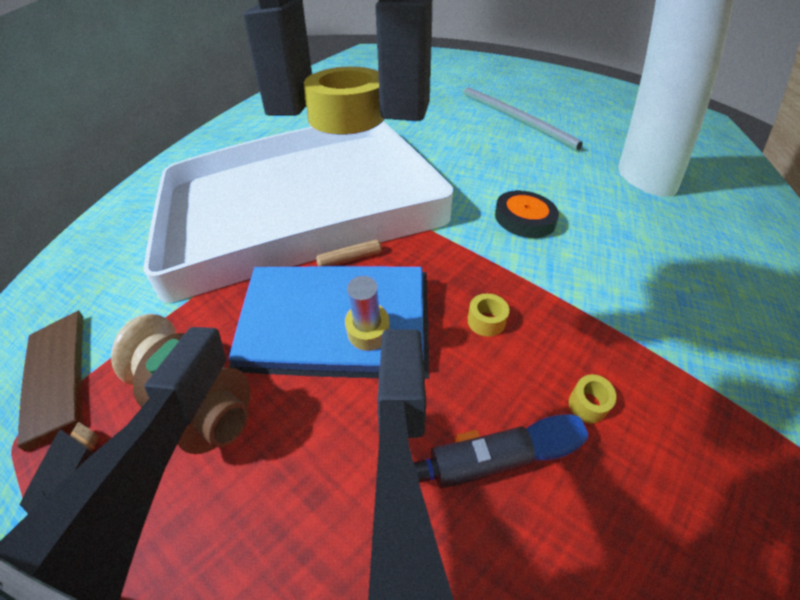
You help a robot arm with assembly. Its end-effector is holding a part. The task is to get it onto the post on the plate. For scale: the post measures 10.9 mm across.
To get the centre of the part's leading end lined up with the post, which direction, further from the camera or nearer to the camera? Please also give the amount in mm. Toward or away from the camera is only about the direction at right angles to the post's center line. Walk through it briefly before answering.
Leading end at (346, 117), post at (362, 287)
Gap along the axis ≈ 69.1 mm
Pushed straight on, it lands at (367, 297)
Its miss has a component of 11.1 px nearer to the camera
Scale that way ≈ 2.25 px/mm
Offset = 11.1 / 2.25 = 4.9 mm
So: Further, 4.9 mm

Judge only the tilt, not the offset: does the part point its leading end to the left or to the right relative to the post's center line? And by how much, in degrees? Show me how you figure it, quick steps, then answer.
Leading end at (346, 117)
10 mm back along its center line: (345, 77)
If it were straight, that would be at (342, 78)
The difference has a component of 2.5 px to the right
At about 4.67 px/mm, that's 2.5 / 4.67 = 0.5 mm
Its rear end leans asin(0.5 / 10) = 3° that way, so its leading end points to the left
So: Left, 3°

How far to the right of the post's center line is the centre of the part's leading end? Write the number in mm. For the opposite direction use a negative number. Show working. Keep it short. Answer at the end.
Leading end at (346, 117), post at (362, 287)
Gap along the axis ≈ 69.1 mm
Pushed straight on, it lands at (367, 297)
Its miss has a component of 4.3 px to the right
Scale that way ≈ 2.83 px/mm
Offset = 4.3 / 2.83 = 1.5 mm
So: 1.5

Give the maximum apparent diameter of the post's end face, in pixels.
30 px

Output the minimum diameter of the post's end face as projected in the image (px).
24 px

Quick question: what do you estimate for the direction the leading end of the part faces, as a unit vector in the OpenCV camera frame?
[-0.04, 0.61, 0.79]

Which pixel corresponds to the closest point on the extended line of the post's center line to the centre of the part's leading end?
(339, 108)
